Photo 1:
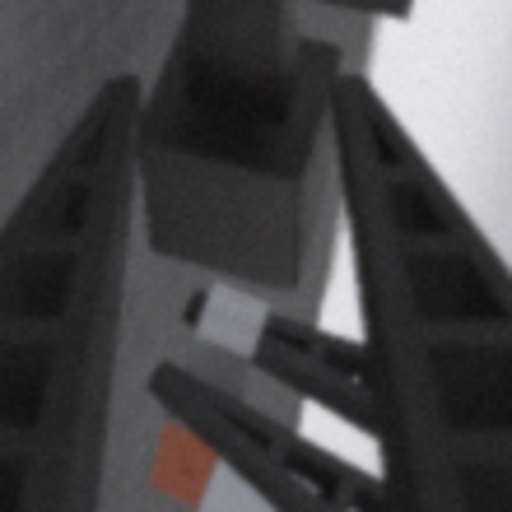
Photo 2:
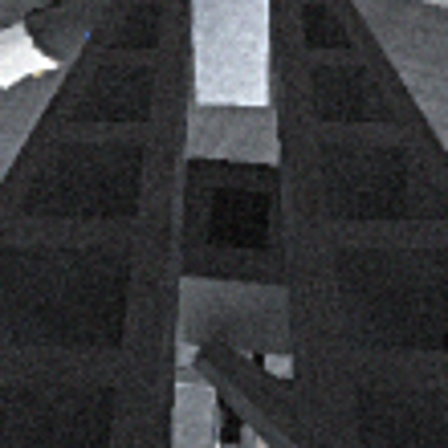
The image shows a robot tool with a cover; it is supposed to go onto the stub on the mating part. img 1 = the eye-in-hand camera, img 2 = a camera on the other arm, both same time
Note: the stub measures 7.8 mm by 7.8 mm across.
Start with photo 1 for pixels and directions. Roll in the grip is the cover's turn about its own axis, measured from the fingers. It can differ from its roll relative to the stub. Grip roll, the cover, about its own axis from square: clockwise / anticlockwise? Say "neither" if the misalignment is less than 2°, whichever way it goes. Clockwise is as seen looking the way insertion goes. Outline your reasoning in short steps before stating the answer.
Across its leading end, its midline runs from [171, 187] to [315, 228]
Square in the fingers, that would run from [167, 207] to [317, 207]
So it's rolled about 18° clockwise
Final answer: clockwise
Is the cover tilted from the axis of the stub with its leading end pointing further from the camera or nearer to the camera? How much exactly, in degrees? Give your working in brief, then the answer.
If it were straight, the cover would be seen about 28° from end-on
It's seen about 30° from end-on
Its rear end leans 30 - 28 = 2° further from the camera, so its leading end points nearer to the camera
Final answer: nearer, 2°
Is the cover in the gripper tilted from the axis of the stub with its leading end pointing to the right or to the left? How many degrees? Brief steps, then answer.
Leading end at [242, 207]
30 mm back along its center line: [241, 40]
If it were straight, that would be at [283, 59]
The difference has a component of 46.3 px to the left
At about 10.81 px/mm, that's 46.3 / 10.81 = 4.3 mm
Its rear end leans asin(4.3 / 30) = 8° that way, so its leading end points to the right
Final answer: right, 8°
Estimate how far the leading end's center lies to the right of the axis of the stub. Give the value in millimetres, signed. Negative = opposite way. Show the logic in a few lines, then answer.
Leading end at [242, 207], stub at [232, 319]
Gap along the axis ≈ 30.5 mm
Pushed straight on, it lands at [212, 312]
Its miss has a component of 21.0 px to the left
Scale that way ≈ 7.6 px/mm
Offset = 21.0 / 7.6 = 2.8 mm
Final answer: -2.8
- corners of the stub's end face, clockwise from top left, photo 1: [215, 281], [269, 304], [250, 358], [194, 334]
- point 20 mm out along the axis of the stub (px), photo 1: [252, 255]
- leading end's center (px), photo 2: [238, 218]
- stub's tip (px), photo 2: [233, 77]
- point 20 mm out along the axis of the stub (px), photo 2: [235, 186]
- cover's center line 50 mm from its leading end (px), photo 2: [239, 362]
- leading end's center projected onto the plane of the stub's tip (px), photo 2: [235, 59]
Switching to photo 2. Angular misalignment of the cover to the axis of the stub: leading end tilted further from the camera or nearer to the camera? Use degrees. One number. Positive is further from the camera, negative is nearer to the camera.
-8
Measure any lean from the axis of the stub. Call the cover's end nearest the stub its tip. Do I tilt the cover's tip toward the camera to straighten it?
No.
